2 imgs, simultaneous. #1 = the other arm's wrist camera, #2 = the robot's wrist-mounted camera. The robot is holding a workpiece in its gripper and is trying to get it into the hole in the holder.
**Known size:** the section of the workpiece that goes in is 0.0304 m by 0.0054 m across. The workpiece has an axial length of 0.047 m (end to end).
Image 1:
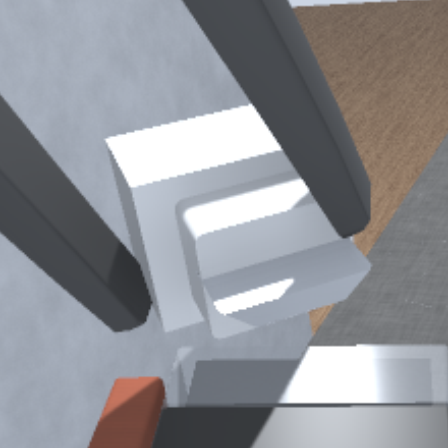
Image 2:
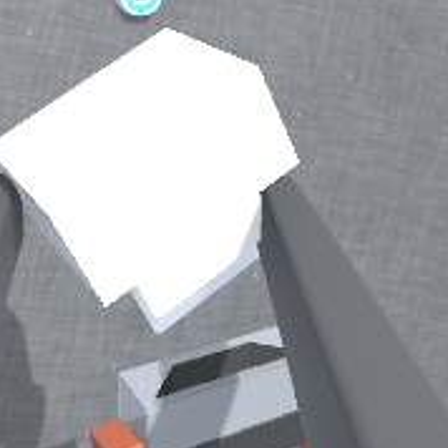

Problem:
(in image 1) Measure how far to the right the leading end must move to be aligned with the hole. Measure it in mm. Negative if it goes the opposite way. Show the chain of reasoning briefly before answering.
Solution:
Leading end at x=300, y=302, hole at x=314, y=377
Gap along the axis ≈ 20.3 mm
Pushed straight in, it lands at x=291, y=379
Its miss has a component of 22.9 px to the left
Scale that way ≈ 6.02 px/mm
Offset = 22.9 / 6.02 = 3.8 mm
Answer: 3.8
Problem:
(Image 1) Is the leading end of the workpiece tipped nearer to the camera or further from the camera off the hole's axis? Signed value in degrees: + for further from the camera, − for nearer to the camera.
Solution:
-5
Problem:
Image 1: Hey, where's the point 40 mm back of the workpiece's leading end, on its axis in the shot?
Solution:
x=231, y=202
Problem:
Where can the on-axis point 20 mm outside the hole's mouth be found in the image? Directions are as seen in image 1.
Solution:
x=321, y=301
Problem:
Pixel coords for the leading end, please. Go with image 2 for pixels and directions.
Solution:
x=209, y=285
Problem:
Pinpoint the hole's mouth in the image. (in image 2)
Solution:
x=222, y=363
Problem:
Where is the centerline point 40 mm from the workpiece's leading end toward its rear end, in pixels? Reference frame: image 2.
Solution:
x=131, y=139
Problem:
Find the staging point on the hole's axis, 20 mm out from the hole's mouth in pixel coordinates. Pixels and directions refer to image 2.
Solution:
x=225, y=283
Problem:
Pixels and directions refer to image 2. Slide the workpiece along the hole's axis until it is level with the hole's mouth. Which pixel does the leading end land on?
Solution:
x=206, y=367
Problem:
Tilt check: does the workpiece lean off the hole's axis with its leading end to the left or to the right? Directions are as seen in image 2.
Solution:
Right
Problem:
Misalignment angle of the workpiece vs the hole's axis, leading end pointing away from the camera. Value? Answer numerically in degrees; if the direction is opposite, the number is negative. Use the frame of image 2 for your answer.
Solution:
14
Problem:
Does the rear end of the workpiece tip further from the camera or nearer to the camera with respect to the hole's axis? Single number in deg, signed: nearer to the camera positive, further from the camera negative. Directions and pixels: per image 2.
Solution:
14
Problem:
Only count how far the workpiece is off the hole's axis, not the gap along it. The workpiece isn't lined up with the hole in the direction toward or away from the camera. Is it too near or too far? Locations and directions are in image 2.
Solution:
Too near
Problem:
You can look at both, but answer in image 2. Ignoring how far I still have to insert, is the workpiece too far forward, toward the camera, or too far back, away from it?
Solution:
It's too far forward.
